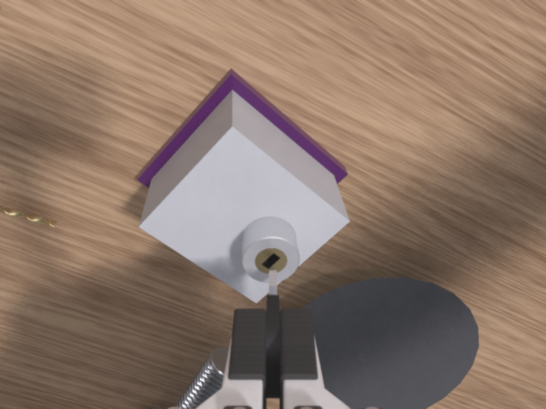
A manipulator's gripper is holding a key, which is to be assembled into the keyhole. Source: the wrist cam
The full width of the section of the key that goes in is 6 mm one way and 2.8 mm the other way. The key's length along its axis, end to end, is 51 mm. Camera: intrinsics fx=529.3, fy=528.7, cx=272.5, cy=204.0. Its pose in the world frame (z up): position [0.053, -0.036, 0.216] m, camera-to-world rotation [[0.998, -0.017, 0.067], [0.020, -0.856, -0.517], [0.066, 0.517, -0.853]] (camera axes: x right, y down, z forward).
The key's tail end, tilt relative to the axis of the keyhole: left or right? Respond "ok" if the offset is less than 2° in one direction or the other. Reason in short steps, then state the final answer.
Tip at x=272, y=269
50 mm back along its center line: x=272, y=374
If it were straight, that would be at x=284, y=378
The difference has a component of 11.1 px left
At about 3.51 px/mm, that's 11.1 / 3.51 = 3.2 mm
Its tail end leans asin(3.2 / 50) = 4° that way, so its tip points right
So: Left

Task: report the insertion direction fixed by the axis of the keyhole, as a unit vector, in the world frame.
[0.00, 0.00, -1.00]

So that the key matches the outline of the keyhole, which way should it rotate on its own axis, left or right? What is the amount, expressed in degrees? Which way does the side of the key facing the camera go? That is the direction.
Right, 43°

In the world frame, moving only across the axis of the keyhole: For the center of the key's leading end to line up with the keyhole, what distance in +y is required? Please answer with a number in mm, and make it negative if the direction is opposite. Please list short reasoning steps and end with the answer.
Move right ≈ -0.4 mm, along [0.99, 0.10, 0.00]
Move away from the camera ≈ -1.8 mm, along [0.10, -0.99, 0.00]
y: -0.4 × 0.1 + -1.8 × -0.99 = 1.7 mm
So: 1.7

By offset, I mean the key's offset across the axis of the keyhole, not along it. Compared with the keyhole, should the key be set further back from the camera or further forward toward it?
Further forward

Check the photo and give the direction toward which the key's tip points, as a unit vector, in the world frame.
[0.07, -0.03, -1.00]

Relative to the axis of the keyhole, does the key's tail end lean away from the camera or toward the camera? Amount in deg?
Toward, 2°

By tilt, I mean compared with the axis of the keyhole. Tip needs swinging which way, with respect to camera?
Toward the camera.

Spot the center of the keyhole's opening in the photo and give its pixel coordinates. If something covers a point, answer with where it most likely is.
x=271, y=261

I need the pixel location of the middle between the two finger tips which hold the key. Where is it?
x=272, y=340

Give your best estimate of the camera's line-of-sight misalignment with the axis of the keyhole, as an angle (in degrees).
37°

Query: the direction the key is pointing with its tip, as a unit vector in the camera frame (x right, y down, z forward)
[0.00, -0.49, 0.87]

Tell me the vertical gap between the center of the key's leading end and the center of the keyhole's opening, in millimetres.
2.9 mm

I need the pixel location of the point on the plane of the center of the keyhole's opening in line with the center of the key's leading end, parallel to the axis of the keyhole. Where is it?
x=272, y=264

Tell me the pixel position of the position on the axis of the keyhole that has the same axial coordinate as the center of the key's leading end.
x=271, y=265

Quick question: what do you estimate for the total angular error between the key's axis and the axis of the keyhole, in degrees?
4°
